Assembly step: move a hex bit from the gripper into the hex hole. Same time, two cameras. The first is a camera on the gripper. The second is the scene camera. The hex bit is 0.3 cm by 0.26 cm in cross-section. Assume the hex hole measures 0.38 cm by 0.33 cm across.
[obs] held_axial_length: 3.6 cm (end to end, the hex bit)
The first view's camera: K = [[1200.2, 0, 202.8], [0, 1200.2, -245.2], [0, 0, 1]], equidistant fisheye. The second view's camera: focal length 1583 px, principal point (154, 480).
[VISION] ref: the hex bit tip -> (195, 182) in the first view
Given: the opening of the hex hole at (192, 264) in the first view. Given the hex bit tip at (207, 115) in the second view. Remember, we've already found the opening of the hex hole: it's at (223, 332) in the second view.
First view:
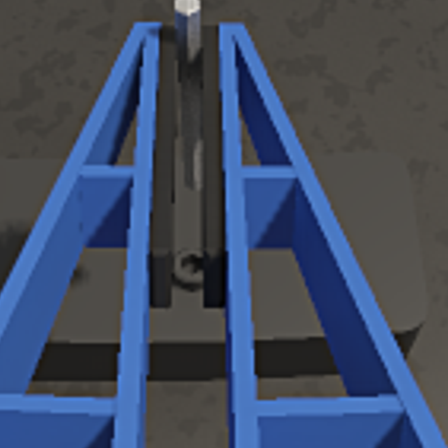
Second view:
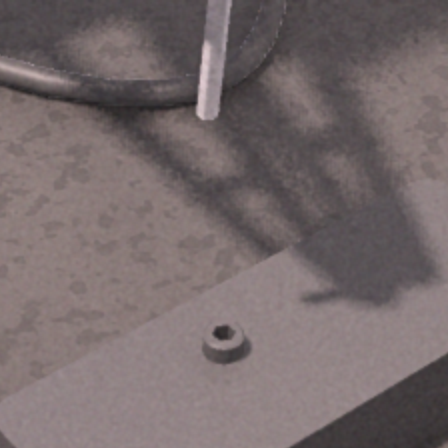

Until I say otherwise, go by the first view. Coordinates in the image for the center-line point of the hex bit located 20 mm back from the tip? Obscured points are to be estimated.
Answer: (190, 91)
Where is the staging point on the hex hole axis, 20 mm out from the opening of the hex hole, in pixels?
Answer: (193, 206)
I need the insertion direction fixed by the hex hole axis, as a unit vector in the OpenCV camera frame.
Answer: [-0.01, 0.75, 0.66]
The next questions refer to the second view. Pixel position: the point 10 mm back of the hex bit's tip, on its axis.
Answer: (213, 54)
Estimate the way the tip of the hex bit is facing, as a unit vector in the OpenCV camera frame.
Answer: [-0.06, 0.62, 0.78]
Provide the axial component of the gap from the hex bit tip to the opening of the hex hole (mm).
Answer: 38
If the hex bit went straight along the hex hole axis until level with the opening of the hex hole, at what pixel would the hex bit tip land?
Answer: (201, 313)
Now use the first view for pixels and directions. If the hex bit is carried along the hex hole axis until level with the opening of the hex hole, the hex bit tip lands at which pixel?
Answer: (193, 295)
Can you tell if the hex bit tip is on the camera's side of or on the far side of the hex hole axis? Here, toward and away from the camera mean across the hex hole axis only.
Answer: camera's side
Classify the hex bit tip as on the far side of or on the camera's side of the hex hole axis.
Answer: camera's side
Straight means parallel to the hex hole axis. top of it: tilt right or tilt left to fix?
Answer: right
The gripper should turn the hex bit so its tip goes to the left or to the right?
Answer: So the tip goes to the left.
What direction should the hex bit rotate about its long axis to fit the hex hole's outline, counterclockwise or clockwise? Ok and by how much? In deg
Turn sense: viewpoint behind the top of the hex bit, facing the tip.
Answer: Can't tell exactly from this view: probably between 12° clockwise and 17° counterclockwise. A closer look or another angle would help.
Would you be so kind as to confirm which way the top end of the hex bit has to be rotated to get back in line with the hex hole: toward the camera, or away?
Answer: Toward
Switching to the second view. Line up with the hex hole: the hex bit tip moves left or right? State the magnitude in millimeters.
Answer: 3 mm right
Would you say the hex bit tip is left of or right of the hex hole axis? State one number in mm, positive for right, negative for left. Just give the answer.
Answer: -3
